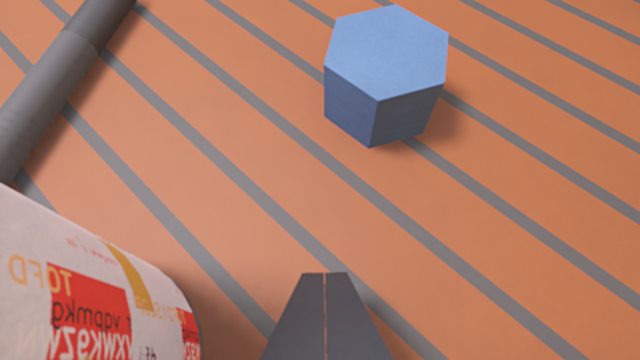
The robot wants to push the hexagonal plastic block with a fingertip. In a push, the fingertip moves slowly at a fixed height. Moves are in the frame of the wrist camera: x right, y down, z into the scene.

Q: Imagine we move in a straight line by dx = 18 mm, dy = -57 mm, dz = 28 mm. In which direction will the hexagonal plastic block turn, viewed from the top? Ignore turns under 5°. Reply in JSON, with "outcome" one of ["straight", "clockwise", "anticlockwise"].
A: {"outcome": "straight"}

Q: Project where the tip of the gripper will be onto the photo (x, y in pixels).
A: [374, 97]

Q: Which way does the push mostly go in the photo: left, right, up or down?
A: up

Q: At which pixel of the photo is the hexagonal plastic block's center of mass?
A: [381, 78]

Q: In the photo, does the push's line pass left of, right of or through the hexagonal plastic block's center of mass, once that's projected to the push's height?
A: Through it
